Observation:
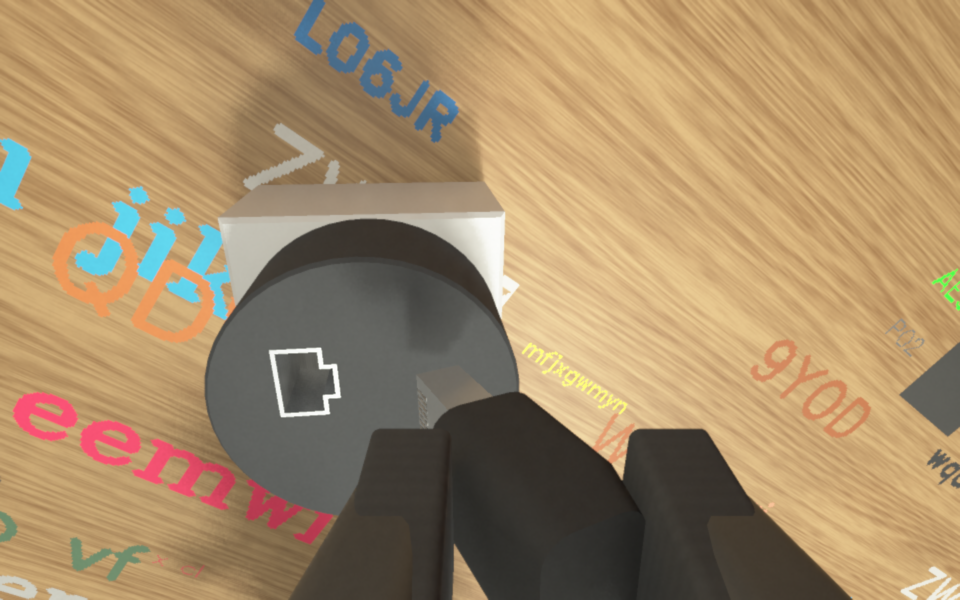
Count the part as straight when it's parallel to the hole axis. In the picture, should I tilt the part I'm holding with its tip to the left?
No
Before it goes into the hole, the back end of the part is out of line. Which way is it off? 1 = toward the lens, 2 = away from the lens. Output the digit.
1
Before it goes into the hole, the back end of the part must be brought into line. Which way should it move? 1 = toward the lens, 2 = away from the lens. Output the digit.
2
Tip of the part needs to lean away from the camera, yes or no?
No
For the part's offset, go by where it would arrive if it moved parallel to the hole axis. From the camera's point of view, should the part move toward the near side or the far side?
Toward the far side.
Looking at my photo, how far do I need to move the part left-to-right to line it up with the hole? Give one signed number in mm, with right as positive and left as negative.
-22.0 mm
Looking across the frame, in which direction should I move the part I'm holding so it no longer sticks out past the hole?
To the left.
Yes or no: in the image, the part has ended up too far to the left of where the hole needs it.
No
